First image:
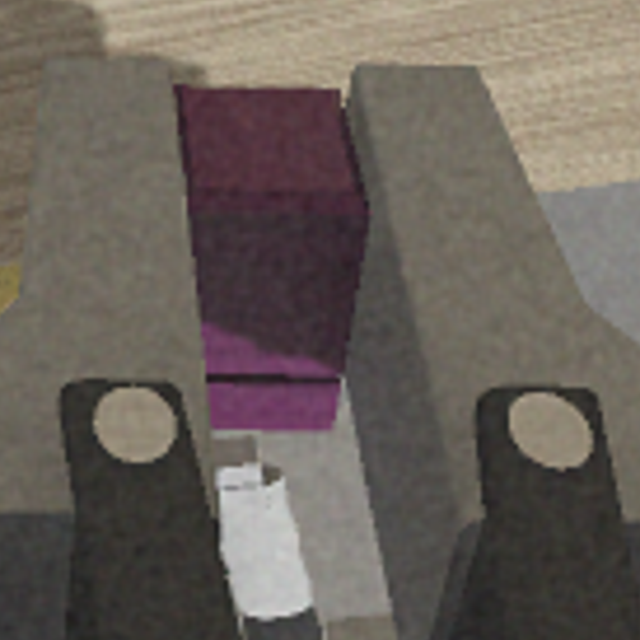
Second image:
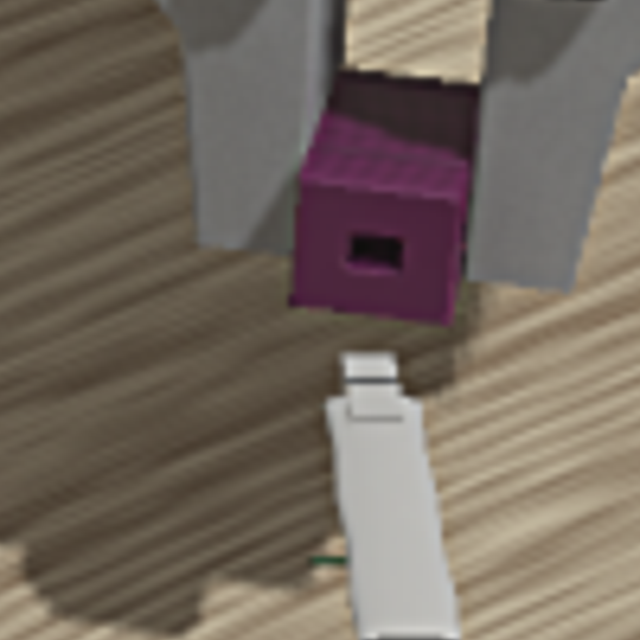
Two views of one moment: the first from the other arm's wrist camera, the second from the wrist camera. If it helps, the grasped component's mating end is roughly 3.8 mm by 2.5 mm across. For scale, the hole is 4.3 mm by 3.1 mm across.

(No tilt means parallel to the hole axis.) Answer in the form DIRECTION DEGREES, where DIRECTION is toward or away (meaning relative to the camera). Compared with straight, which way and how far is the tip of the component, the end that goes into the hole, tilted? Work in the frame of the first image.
toward 12

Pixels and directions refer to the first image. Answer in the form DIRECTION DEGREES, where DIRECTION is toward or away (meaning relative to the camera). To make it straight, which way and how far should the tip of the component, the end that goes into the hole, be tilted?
away 12

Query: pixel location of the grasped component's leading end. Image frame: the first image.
[233, 452]

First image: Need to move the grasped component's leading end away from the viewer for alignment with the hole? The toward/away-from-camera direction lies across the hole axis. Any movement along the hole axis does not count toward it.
no

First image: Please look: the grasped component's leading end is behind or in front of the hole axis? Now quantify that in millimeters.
2.7 mm behind

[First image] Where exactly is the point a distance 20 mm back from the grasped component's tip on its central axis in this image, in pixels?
[264, 562]

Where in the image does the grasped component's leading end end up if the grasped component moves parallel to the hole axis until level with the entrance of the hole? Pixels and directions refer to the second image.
[389, 283]

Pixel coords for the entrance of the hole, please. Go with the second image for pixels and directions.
[374, 254]

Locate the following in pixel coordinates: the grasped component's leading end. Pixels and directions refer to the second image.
[366, 367]

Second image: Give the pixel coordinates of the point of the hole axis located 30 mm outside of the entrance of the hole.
[316, 450]

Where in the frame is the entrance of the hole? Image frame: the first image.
[234, 364]

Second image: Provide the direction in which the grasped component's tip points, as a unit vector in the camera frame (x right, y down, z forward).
[-0.02, -0.59, 0.80]

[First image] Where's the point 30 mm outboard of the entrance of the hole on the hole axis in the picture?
[203, 602]

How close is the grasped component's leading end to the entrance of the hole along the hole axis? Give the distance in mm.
13.7 mm

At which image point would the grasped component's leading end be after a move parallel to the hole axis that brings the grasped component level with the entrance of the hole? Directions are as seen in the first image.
[249, 338]

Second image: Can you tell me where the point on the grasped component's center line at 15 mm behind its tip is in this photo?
[387, 503]
